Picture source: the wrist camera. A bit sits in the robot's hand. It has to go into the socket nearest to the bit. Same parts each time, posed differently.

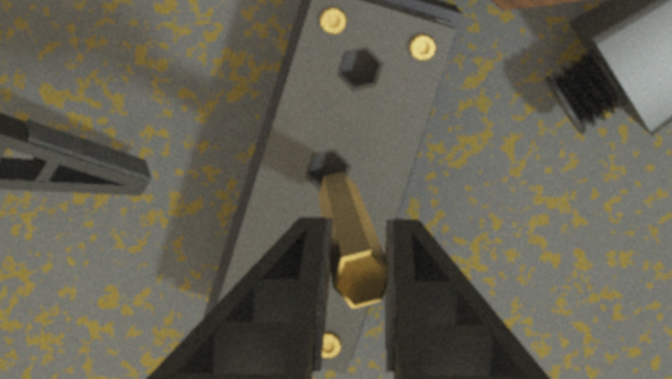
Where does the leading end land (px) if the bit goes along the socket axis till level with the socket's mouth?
[338, 174]

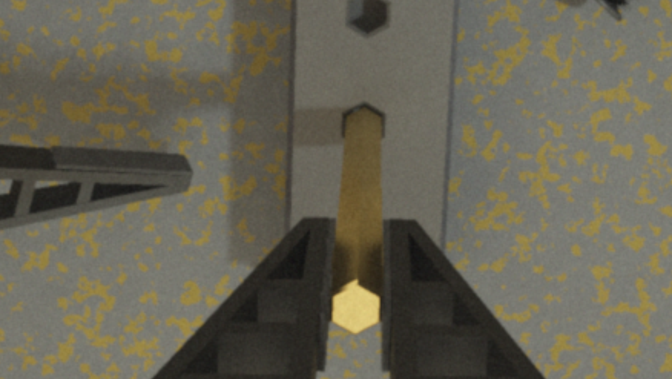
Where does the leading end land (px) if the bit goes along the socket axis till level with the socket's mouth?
[363, 125]
